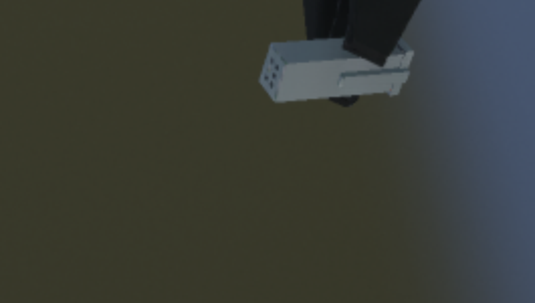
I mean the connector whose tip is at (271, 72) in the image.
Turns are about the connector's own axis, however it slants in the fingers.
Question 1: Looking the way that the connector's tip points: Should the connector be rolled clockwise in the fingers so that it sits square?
No
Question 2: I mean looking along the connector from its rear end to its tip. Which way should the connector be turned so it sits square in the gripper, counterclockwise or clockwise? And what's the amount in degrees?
Counterclockwise, 18°
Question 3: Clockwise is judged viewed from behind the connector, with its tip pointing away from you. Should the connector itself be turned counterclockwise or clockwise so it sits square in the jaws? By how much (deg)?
Counterclockwise, 18°
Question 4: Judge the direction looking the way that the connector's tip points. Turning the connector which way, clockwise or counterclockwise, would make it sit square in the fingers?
Counterclockwise
